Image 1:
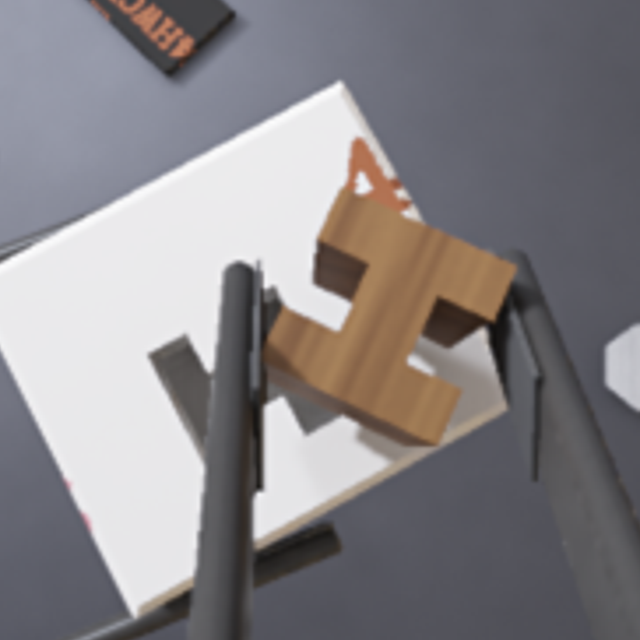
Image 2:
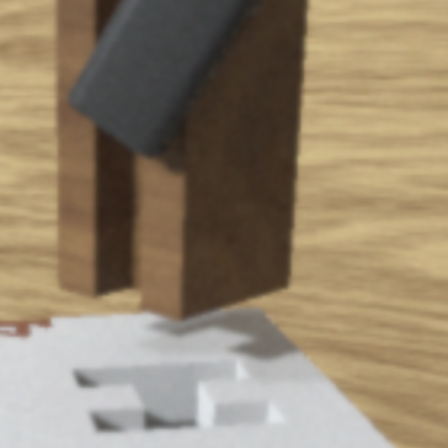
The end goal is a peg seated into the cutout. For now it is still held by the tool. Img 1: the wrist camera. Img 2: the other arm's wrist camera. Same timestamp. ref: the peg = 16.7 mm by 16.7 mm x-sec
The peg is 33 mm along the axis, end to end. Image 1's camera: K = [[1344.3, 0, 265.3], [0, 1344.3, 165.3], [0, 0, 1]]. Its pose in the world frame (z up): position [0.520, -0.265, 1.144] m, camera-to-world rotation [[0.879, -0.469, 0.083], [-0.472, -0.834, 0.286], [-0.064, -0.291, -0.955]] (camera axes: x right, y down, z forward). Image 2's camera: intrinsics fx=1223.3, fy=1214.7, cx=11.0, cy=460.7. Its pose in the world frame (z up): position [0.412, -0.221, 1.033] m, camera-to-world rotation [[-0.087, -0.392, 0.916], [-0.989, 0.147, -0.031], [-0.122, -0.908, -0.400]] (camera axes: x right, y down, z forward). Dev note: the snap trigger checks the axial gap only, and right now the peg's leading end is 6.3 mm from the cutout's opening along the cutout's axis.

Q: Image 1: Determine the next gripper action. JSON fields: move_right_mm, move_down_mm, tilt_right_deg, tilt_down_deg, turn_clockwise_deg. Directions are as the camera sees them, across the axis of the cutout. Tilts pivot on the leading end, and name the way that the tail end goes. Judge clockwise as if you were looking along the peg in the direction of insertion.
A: {"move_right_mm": -13.6, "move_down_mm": 4.1, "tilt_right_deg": 0, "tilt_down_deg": 0, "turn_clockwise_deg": 36}
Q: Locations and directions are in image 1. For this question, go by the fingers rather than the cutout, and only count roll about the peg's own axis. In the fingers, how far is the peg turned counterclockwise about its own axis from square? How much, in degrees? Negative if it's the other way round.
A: -28
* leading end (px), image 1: (367, 343)
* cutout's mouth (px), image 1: (245, 384)
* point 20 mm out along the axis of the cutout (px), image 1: (236, 374)
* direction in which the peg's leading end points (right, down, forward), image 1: [0.02, 0.21, 0.98]
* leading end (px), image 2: (173, 288)
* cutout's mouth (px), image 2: (172, 394)
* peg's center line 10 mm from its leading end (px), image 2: (175, 191)
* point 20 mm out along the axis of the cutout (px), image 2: (178, 182)
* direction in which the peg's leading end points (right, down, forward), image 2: [0.03, 0.92, 0.40]
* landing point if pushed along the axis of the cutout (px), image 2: (171, 346)
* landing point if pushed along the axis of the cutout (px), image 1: (364, 347)
